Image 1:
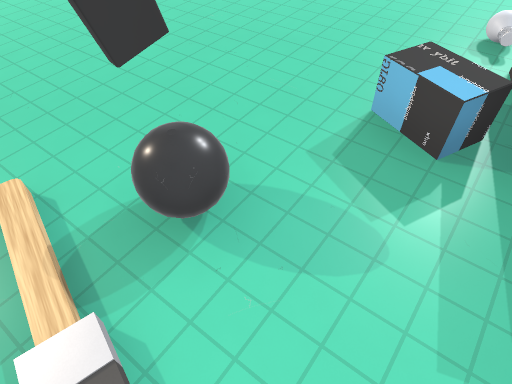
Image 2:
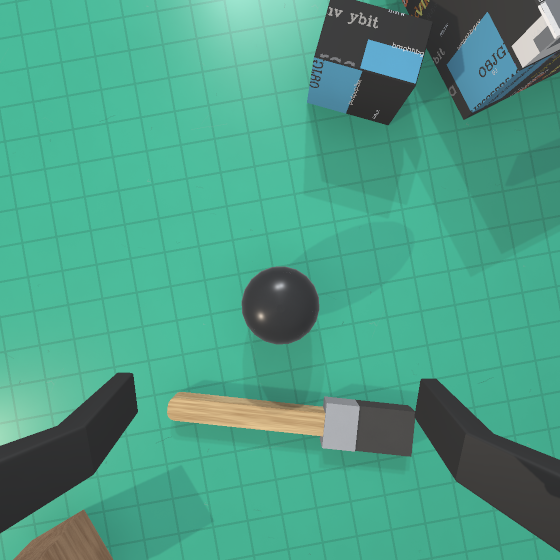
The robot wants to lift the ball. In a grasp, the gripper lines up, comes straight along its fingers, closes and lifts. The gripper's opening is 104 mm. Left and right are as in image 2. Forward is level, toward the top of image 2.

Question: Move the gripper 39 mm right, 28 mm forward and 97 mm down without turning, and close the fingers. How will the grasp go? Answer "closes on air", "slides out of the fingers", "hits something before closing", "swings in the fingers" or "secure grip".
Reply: hits something before closing

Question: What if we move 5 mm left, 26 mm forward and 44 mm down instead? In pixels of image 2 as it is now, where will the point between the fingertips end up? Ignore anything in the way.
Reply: [267, 312]

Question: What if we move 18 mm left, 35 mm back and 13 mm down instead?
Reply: [233, 466]

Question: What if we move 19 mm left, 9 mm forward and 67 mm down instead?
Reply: [246, 336]

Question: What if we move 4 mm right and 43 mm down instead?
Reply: [284, 362]
